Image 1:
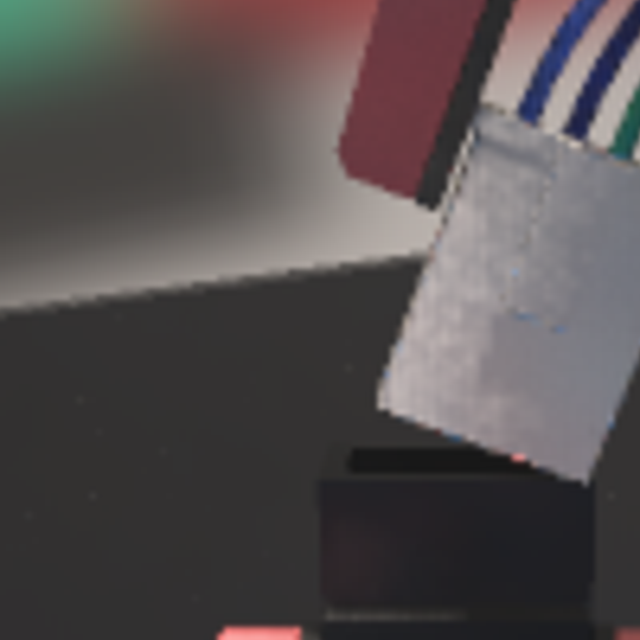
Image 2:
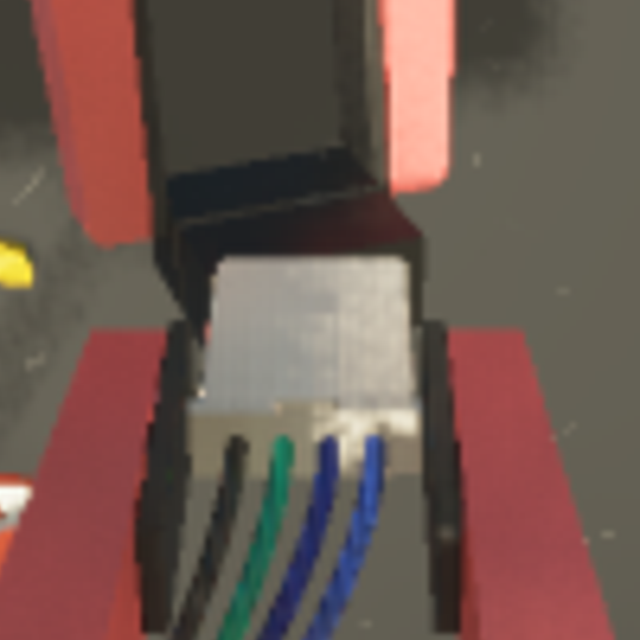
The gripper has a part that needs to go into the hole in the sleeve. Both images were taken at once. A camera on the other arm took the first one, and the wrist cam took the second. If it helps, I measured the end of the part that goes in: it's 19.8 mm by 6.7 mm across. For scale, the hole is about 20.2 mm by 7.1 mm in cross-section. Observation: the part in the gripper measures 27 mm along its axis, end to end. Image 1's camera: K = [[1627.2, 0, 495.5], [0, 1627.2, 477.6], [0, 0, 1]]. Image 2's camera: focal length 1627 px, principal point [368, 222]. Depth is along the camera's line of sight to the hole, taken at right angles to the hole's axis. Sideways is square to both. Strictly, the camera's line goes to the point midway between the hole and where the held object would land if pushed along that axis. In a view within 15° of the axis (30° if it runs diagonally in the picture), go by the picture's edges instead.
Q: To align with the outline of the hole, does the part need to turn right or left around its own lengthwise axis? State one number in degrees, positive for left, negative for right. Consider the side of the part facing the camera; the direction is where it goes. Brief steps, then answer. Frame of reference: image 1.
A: Across its leading end, its midline runs from [376, 399] to [584, 475]
Matched to the hole, that would run from [376, 399] to [584, 475]
So it's rolled about 0°
Answer: 0
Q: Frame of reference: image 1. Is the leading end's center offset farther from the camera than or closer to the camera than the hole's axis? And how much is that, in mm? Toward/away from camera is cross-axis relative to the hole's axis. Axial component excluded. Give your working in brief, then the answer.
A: Image 1: leading end at [481, 437], hole at [457, 460]
Image 2: leading end at [311, 286], hole at [320, 302]
Let g be the gap along the axis, d the offset away from image 1's camera, and s the offset to the right in image 1
s ≈ 2.2 mm
In image 1 it looks 2.0 mm out along the axis: 0.95 g + 0.31 d = 2.0
In image 2 it looks -2.0 mm out along the axis: 0.59 g + 0.71 d - 0.38 s = -2.0
Solving: g = 3.6 mm, d = -4.6 mm
Answer: 4.6 mm closer
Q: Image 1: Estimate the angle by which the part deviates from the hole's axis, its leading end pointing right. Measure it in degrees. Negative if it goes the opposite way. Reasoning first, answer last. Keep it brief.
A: Leading end at [481, 437]
20 mm back along its center line: [564, 227]
If it were straight, that would be at [480, 212]
The difference has a component of 83.7 px right
At about 11.73 px/mm, that's 83.7 / 11.73 = 7.1 mm
Its rear end leans asin(7.1 / 20) = 21° that way, so its leading end points left
Answer: -21
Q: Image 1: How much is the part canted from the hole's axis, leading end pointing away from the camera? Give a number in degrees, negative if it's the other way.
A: -1
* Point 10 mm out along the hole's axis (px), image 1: [457, 354]
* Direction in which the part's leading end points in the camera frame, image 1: [-0.36, 0.89, 0.28]
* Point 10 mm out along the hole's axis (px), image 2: [353, 349]
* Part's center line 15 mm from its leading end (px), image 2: [308, 367]
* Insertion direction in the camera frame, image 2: [-0.37, -0.44, 0.82]
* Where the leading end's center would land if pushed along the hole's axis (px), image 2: [300, 270]
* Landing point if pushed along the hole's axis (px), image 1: [481, 476]
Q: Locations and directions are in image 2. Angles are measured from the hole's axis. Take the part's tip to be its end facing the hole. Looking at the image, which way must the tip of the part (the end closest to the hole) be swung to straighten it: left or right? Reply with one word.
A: left
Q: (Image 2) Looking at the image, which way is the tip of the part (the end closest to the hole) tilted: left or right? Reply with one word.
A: right
